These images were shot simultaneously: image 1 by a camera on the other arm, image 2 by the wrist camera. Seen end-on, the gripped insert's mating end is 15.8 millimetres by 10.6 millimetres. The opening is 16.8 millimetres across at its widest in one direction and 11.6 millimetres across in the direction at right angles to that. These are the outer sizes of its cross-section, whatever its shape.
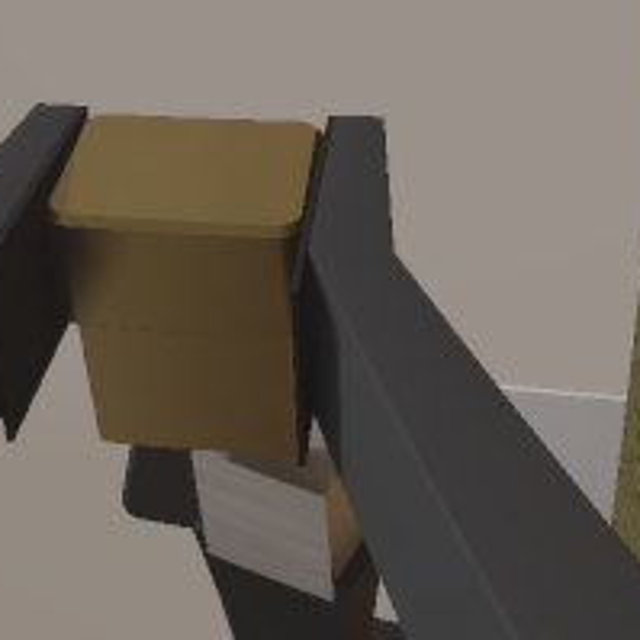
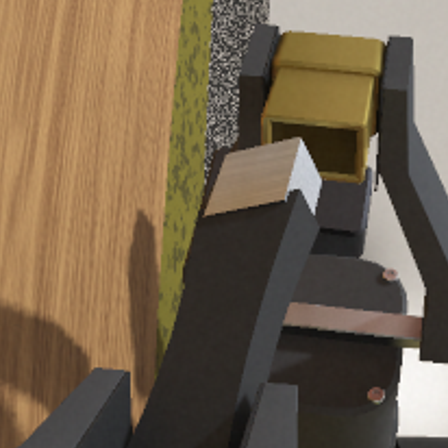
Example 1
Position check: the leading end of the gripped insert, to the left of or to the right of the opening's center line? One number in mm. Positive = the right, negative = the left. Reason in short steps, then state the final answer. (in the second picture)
Tip at (274, 165), opening at (313, 150)
Gap along the axis ≈ 6.5 mm
Pushed straight in, it lands at (280, 143)
Its miss has a component of 33.4 px to the left
Scale that way ≈ 5.08 px/mm
Offset = 33.4 / 5.08 = 6.6 mm
Final answer: -6.6
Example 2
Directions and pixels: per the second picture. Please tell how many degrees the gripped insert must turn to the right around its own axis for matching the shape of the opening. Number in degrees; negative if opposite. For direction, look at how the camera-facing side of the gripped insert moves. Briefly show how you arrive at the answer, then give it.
Across its tip, its midline runs from (239, 172) to (310, 157)
Matched to the opening, that would run from (236, 161) to (313, 169)
So it's rolled about 22° to the left
Final answer: +22
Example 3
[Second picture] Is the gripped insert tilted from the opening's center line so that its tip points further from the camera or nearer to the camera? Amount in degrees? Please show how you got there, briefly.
If it were straight, the gripped insert would be seen about 43° from end-on
It's seen about 40° from end-on
Its tail end leans 43 - 40 = 3° nearer to the camera, so its tip points further from the camera
Final answer: Further, 3°
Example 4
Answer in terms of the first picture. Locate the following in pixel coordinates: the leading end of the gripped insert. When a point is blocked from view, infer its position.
(280, 441)
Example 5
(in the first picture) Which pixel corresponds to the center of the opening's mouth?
(212, 400)
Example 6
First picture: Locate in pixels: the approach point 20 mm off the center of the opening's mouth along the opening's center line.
(228, 526)
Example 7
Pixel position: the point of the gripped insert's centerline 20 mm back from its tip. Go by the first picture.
(292, 554)
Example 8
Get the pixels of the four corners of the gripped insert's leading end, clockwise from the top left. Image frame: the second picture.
(229, 153), (300, 136), (320, 177), (250, 192)
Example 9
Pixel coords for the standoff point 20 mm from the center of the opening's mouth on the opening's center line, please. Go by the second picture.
(296, 221)
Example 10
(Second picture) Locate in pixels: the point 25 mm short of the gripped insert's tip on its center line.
(247, 256)
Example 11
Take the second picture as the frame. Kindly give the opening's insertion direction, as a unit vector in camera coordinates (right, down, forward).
[0.13, -0.68, 0.73]
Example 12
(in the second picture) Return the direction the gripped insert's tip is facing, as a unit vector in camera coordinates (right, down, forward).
[0.13, -0.65, 0.75]
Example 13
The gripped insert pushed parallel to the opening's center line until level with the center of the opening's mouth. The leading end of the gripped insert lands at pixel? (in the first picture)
(277, 397)
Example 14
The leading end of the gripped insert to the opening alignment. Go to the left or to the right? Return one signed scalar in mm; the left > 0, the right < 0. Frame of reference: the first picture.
+6.6
